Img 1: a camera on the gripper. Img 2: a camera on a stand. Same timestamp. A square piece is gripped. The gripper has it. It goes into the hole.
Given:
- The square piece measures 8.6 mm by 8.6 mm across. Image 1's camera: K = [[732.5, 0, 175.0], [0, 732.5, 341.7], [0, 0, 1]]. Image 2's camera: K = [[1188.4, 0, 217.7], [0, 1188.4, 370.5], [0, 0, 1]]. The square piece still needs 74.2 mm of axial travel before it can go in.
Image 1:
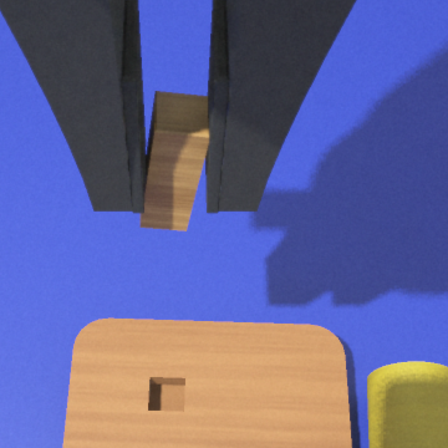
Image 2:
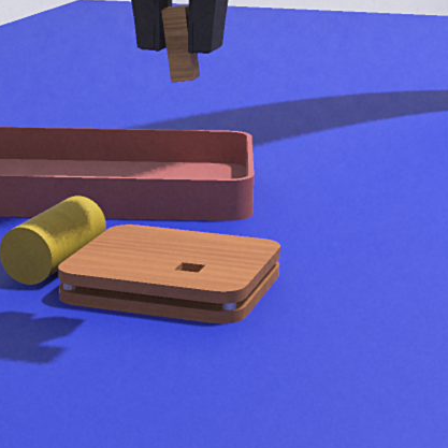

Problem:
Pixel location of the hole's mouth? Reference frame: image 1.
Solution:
(166, 394)
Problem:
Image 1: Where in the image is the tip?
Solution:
(163, 211)
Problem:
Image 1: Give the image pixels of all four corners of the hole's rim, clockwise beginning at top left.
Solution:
(149, 376), (185, 378), (184, 411), (147, 410)
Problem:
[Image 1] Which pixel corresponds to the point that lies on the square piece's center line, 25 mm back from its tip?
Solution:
(182, 114)
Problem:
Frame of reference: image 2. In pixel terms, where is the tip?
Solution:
(185, 79)
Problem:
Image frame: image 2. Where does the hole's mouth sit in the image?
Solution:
(190, 267)
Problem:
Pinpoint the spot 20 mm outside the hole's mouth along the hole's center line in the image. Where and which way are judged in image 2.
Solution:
(190, 218)
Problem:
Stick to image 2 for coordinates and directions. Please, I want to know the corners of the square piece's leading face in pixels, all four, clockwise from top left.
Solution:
(170, 82), (177, 78), (200, 76), (193, 80)
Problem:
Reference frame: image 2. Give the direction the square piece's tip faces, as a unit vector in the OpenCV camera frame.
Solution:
[0.12, 0.92, 0.38]
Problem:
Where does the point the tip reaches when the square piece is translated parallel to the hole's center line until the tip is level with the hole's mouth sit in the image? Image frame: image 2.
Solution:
(184, 273)
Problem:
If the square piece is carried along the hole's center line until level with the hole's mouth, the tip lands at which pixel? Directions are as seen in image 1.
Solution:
(167, 369)
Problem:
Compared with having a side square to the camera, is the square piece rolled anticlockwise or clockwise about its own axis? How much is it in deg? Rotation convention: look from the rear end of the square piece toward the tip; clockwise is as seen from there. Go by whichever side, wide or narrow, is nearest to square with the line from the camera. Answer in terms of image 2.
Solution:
clockwise, 18°
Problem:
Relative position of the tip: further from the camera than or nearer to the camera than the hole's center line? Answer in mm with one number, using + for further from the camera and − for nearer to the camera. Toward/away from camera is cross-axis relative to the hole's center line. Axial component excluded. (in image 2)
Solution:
-7
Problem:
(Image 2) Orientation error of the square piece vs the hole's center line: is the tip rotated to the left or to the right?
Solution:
right
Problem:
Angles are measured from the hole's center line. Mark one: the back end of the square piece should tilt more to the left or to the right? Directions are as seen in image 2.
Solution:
right
